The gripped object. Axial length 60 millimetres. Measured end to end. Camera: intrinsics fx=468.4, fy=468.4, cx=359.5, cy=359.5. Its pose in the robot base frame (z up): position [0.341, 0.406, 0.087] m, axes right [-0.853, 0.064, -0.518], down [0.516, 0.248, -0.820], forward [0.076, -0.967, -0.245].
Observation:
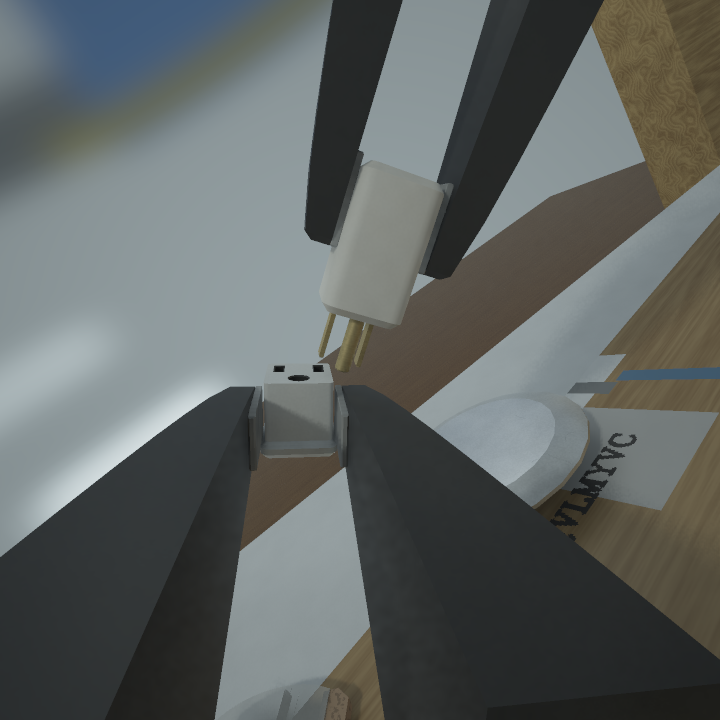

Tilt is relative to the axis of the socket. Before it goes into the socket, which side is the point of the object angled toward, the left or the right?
It's angled toward the left.

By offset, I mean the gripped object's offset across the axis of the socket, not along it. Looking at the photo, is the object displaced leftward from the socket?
No

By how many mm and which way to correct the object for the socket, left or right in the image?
13.2 mm left
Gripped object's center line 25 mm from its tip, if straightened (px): (341, 286)
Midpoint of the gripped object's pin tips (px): (340, 364)
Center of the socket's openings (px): (298, 372)
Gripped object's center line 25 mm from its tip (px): (363, 290)
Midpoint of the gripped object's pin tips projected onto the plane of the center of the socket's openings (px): (339, 371)

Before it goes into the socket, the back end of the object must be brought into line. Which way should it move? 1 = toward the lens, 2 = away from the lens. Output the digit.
2

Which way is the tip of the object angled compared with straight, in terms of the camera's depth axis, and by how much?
Away from the camera, 2°

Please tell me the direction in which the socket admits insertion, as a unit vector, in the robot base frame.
[0.54, 0.00, -0.84]

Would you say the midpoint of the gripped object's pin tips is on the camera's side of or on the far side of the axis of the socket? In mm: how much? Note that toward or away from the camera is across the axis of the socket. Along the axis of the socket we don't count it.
1.6 mm to the far side

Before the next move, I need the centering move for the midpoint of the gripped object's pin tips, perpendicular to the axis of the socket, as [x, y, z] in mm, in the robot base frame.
[11.1, 1.8, 7.2]
